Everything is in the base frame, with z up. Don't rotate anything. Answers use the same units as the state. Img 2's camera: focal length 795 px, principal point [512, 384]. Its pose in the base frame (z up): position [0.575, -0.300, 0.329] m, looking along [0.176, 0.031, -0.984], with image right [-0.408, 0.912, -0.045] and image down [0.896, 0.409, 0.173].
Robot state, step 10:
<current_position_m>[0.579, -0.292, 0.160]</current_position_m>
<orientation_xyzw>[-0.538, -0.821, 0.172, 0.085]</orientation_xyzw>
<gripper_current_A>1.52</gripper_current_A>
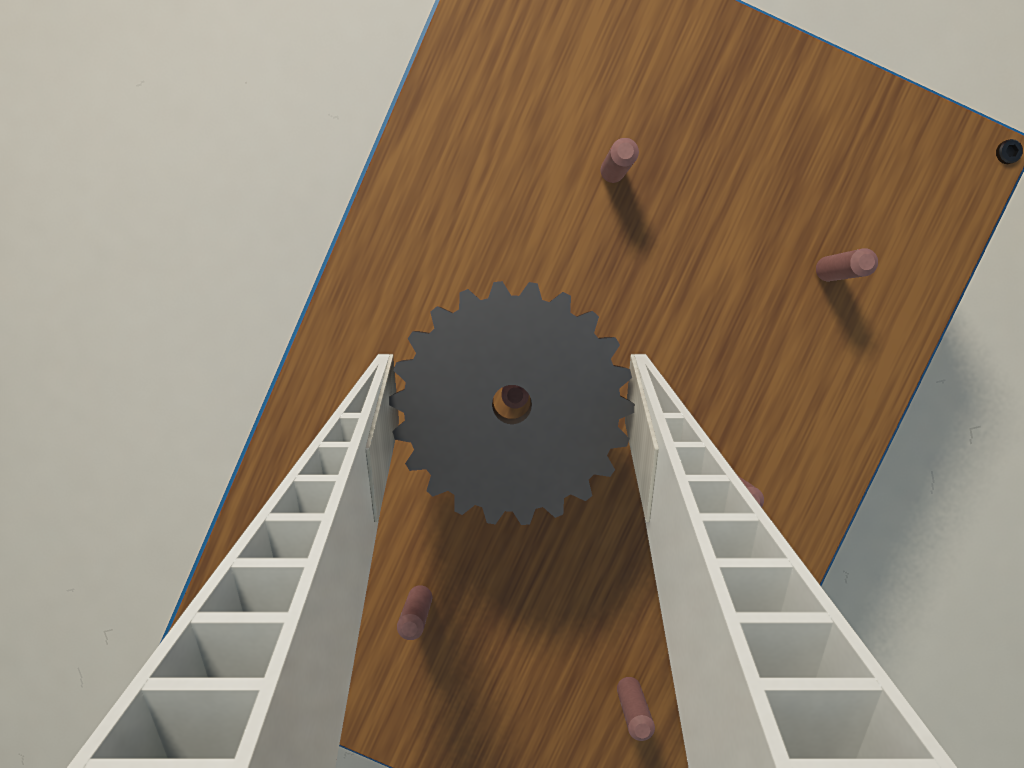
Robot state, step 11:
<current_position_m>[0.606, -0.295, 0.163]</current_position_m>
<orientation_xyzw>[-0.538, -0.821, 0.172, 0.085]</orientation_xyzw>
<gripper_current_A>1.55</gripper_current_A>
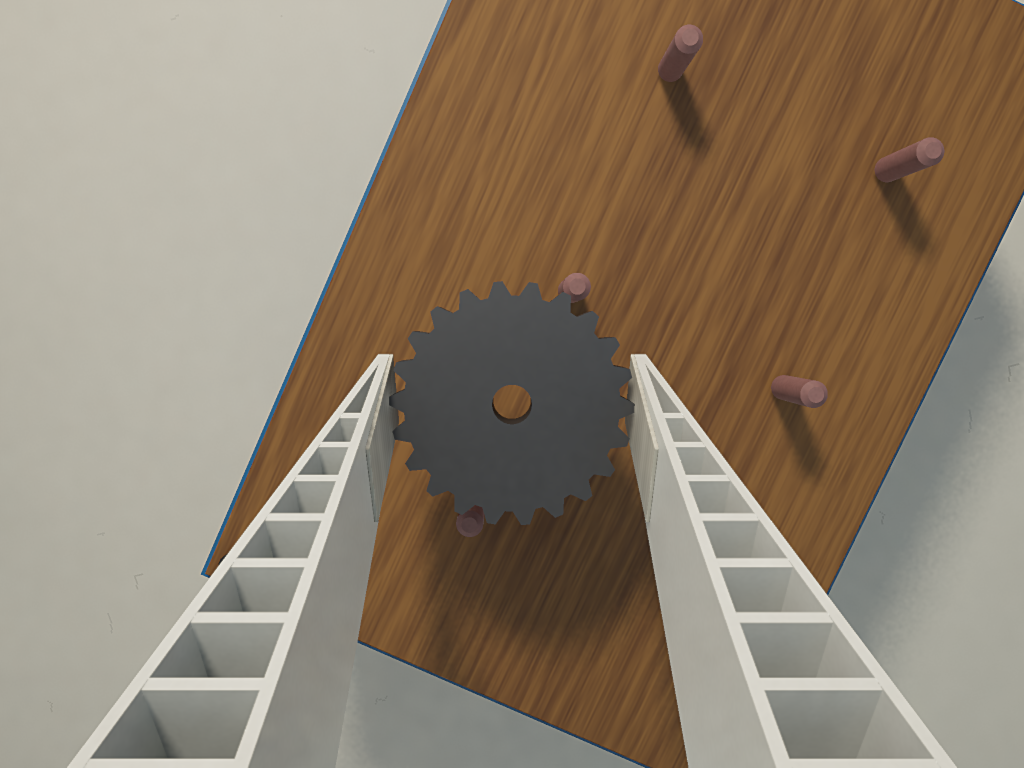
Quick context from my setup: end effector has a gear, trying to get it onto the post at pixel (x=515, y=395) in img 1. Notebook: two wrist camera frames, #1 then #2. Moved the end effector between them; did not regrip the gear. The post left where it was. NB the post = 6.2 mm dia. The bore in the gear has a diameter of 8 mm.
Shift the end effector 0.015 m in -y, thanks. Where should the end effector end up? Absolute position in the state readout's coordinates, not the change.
[0.606, -0.310, 0.163]

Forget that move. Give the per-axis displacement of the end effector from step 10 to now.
[0.027, -0.003, 0.003]
